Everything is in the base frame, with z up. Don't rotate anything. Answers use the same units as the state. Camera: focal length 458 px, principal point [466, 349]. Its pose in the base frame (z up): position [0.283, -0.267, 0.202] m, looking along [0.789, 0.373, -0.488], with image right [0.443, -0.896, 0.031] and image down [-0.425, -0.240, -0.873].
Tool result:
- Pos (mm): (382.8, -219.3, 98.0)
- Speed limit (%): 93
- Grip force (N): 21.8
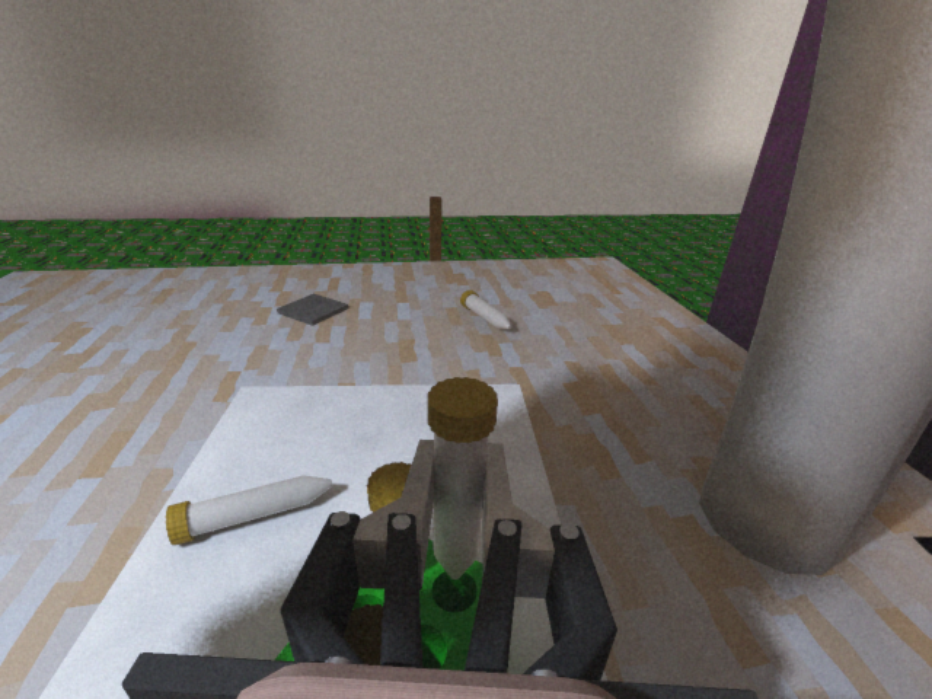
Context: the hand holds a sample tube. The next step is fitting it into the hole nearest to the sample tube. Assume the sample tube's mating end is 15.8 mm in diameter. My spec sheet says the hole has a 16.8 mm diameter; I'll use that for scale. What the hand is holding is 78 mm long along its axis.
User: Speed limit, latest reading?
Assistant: 93%
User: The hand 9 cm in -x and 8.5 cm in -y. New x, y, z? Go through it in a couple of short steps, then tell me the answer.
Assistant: Now at (382.8, -219.3, 98.0)
Move by (-90.0, -85.0, 0.0)
x: 382.8 - 90.0 = 292.8
y: -219.3 - 85.0 = -304.3
z: 98.0 + 0.0 = 98.0
=> (292.8, -304.3, 98.0)
